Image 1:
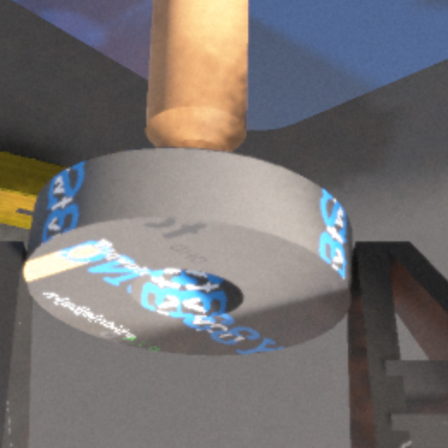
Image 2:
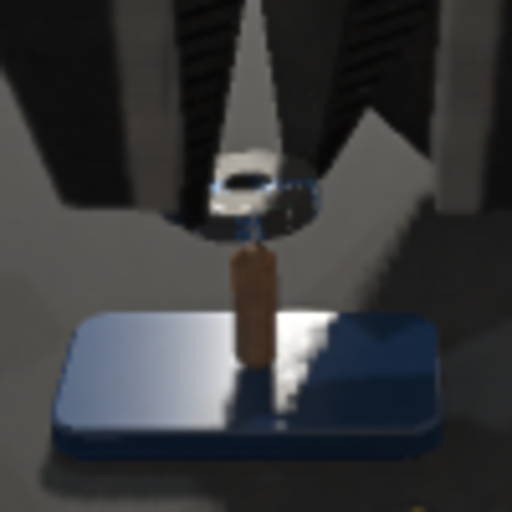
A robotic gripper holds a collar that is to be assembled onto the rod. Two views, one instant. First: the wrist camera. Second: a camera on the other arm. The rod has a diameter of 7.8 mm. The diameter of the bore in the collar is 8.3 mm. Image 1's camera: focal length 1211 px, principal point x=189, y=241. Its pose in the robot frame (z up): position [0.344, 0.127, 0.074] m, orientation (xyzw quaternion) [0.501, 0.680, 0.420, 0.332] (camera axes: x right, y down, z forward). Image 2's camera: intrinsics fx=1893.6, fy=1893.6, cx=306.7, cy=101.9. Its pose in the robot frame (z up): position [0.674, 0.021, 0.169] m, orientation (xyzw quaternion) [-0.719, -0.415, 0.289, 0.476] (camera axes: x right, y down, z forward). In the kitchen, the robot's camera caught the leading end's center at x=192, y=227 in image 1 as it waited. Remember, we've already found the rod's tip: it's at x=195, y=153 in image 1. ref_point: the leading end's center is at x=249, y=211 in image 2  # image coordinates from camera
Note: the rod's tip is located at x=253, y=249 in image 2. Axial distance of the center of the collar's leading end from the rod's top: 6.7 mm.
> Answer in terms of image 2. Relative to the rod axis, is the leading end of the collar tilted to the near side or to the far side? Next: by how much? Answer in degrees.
Far side, 1°
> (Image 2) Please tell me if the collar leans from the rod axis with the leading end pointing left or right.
Right
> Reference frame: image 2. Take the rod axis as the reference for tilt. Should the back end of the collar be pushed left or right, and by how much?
Right, 3°
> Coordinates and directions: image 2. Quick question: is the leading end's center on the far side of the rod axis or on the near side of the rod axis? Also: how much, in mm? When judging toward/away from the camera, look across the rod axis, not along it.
Far side, 0.4 mm
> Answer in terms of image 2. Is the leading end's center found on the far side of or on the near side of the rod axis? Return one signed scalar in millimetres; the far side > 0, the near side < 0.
0.4
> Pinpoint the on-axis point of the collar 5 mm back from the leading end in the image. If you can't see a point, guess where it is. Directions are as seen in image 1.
x=187, y=289
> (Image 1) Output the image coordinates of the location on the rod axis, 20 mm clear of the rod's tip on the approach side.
x=186, y=403
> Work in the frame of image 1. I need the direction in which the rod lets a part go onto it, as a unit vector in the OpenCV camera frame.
[0.03, -0.90, 0.43]
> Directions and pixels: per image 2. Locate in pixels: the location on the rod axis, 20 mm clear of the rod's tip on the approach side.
x=249, y=138
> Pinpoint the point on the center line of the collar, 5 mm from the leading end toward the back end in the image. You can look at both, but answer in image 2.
x=246, y=184
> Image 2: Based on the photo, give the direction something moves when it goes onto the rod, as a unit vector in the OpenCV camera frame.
[0.02, 0.93, 0.38]
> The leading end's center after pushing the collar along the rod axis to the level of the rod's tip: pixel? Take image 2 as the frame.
x=250, y=248
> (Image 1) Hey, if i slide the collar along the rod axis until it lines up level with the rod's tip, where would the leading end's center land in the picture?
x=195, y=149
